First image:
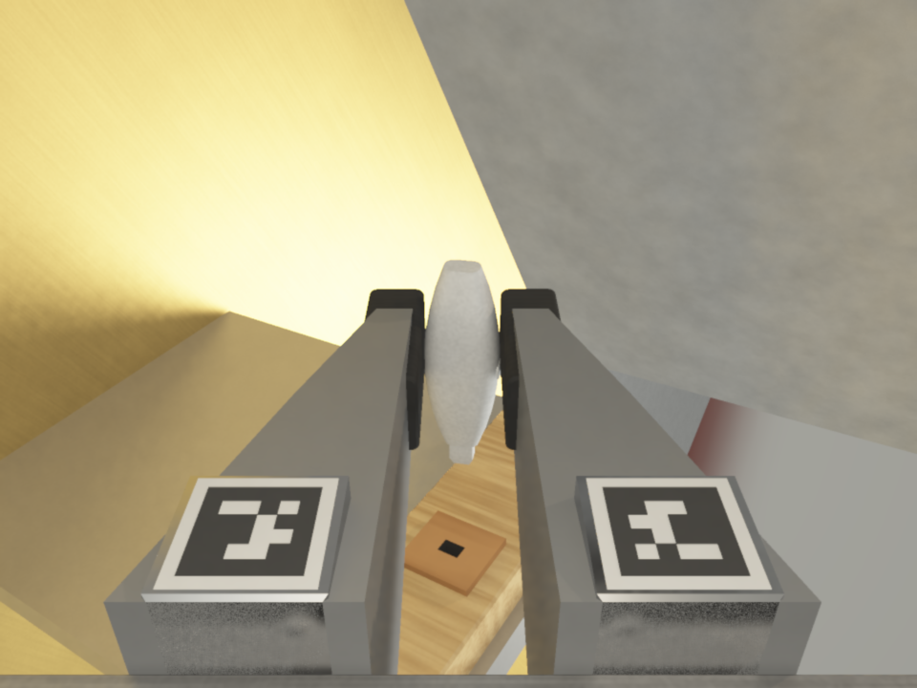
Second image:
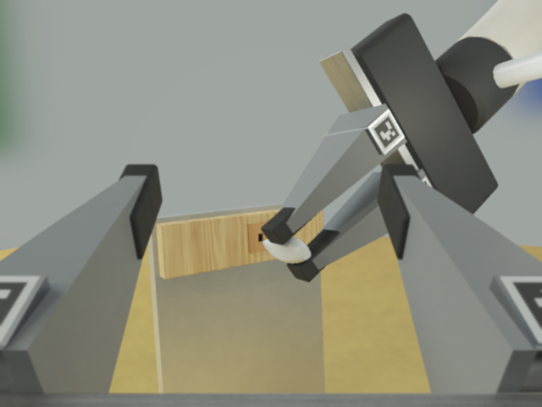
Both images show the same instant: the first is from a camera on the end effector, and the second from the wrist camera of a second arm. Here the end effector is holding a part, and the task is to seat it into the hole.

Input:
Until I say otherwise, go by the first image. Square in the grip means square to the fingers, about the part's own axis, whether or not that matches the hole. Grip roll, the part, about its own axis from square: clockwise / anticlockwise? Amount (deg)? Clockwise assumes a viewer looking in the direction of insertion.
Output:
Clockwise, 11 deg
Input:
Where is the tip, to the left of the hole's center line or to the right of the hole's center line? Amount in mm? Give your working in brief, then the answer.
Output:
Tip at [462, 460], hole at [451, 548]
Gap along the axis ≈ 18.8 mm
Pushed straight in, it lands at [469, 524]
Its miss has a component of 21.0 px to the right
Scale that way ≈ 4.61 px/mm
Offset = 21.0 / 4.61 = 4.6 mm
Answer: Right, 4.6 mm
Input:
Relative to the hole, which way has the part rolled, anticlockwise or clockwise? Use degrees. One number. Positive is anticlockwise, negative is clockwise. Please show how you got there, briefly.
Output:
Across its tip, its midline runs from [454, 459] to [469, 461]
Matched to the hole, that would run from [455, 458] to [468, 463]
So it's rolled about 22° anticlockwise
Answer: 22
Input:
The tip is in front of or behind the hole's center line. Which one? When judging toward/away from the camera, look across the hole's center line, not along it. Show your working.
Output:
The first image: tip at [462, 460], hole at [451, 548]
The second image: tip at [265, 243], hole at [260, 237]
Let g be the gap along the axis, d the offset away from the first image's camera, and s the offset to the right in the first image
s ≈ 4.6 mm
In the first image it looks 17.2 mm out along the axis: 0.68 g + 0.74 d - 0.01 s = 17.2
In the second image it looks 3.4 mm out along the axis: 0.51 g - 0.45 d - 0.74 s = 3.4
Solving: g = 18.7 mm, d = 6.1 mm
Answer: Behind
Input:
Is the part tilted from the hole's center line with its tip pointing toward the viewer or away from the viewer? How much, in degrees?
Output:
Toward, 1 deg
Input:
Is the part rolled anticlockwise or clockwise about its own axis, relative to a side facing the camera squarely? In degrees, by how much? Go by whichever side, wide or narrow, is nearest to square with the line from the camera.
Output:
Clockwise, 11 deg
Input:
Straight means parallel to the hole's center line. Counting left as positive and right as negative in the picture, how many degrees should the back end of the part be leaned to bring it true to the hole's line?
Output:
5°
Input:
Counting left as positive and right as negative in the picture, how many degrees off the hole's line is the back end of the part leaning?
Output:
-5°
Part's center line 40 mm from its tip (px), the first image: [462, 290]
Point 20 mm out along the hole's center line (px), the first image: [441, 479]
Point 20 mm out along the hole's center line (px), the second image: [277, 242]
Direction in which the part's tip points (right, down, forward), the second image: [-0.44, -0.01, 0.90]
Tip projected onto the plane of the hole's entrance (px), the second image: [249, 239]
